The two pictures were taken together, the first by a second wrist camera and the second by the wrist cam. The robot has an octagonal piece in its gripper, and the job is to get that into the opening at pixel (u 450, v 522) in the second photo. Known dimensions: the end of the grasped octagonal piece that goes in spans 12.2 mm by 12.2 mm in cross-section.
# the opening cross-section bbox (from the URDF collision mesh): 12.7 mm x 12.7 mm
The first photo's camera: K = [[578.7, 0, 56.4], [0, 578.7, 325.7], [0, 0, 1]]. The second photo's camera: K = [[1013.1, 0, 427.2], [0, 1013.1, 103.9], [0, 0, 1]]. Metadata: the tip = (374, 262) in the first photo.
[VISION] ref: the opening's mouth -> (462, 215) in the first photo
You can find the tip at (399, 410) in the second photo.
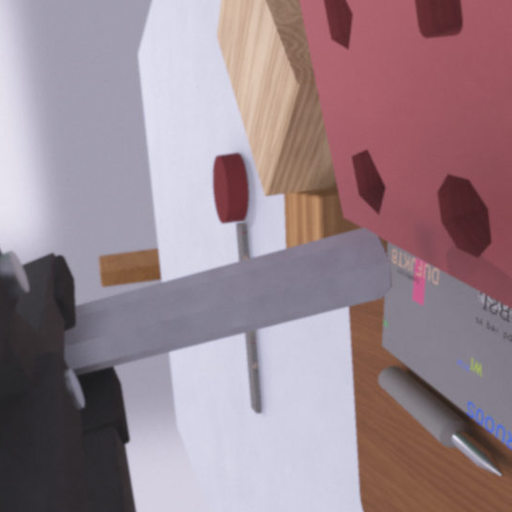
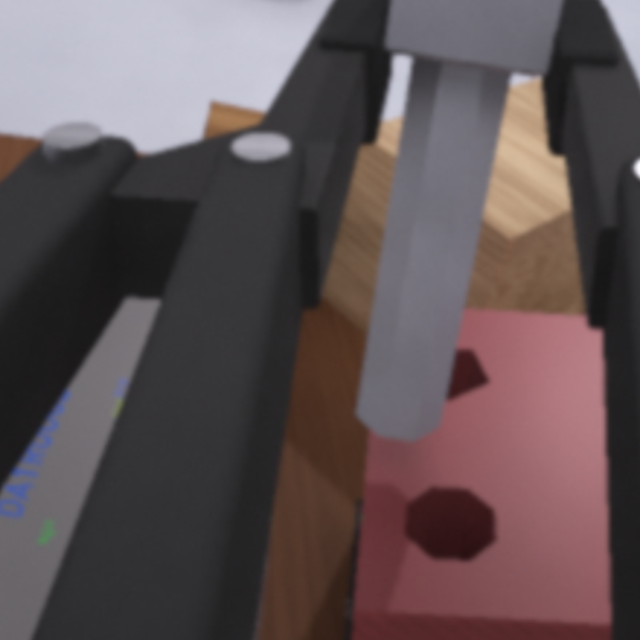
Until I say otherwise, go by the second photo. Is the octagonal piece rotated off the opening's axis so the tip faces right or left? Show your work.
Tip at (399, 410)
50 mm back along its center line: (454, 103)
If it were straight, that would be at (422, 99)
The difference has a component of 32.3 px right
At about 8.03 px/mm, that's 32.3 / 8.03 = 4.0 mm
Its rear end leans asin(4.0 / 50) = 5° that way, so its tip points left
Final answer: left
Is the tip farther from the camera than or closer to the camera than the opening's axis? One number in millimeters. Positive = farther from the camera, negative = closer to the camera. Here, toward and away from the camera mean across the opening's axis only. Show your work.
The second photo: tip at (399, 410), opening at (450, 522)
The first photo: tip at (374, 262), opening at (462, 215)
Let g be the gap along the axis, d the offset away from the second photo's camera, and s the offset to the right in the second photo
s ≈ -8.8 mm
In the second photo it looks 14.1 mm out along the axis: 0.68 g + 0.74 d + 0.03 s = 14.1
In the first photo it looks 14.4 mm out along the axis: 0.9 g + 0.39 d - 0.2 s = 14.4
Solving: g = 9.4 mm, d = 10.8 mm
Final answer: +10.8
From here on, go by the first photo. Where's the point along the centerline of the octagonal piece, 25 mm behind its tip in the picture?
(235, 298)
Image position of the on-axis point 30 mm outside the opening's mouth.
(269, 281)
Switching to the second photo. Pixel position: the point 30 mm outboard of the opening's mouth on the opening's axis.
(469, 351)
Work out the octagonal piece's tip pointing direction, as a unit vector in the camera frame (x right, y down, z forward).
[-0.15, 0.89, 0.43]
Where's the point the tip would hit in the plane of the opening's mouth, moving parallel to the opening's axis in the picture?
(395, 458)
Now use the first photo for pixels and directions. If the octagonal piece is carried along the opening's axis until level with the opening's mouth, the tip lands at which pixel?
(429, 244)
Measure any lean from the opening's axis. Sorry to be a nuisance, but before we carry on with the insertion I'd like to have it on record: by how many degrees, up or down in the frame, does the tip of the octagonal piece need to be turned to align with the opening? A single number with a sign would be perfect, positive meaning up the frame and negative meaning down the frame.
+4°
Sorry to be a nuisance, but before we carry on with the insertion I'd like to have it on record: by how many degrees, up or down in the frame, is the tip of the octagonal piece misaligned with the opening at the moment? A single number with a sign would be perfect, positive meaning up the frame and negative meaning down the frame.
-4°
